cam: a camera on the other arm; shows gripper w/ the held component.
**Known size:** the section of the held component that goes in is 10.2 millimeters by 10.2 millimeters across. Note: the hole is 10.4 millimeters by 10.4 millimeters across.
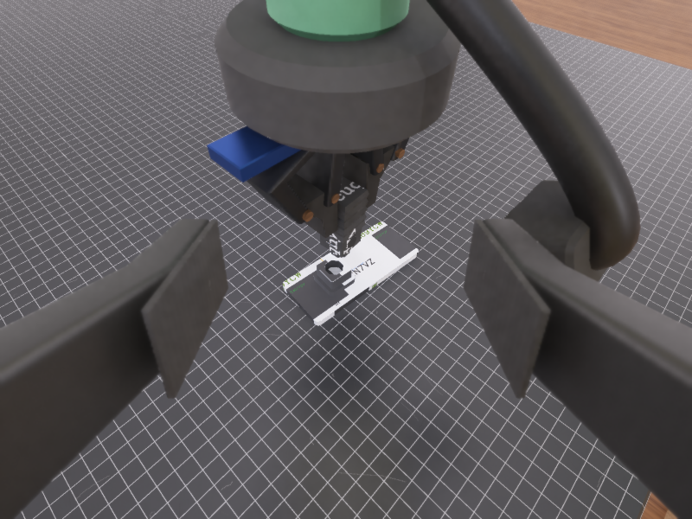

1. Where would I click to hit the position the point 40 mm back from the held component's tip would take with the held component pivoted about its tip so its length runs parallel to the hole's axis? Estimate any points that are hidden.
[339, 194]
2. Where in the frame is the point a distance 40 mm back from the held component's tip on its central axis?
[342, 193]
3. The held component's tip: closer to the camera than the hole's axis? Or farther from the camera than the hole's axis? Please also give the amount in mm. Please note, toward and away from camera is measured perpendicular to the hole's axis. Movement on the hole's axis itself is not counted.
Closer, 1 mm
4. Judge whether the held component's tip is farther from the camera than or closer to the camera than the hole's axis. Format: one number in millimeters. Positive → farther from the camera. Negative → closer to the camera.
-1
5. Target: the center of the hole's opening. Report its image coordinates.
[334, 267]
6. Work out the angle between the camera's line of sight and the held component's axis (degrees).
42°
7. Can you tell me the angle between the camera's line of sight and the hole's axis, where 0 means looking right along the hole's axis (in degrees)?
39°
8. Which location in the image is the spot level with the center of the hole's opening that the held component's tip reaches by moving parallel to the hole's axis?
[340, 268]
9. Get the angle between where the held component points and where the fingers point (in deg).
2°
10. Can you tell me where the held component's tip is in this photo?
[340, 250]
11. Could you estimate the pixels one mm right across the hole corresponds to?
1.7
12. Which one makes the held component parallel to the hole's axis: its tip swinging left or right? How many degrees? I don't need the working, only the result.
Right, 2°
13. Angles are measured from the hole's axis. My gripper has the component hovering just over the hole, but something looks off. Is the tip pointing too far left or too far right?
Too far left.
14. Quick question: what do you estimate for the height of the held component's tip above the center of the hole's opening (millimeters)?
15 mm
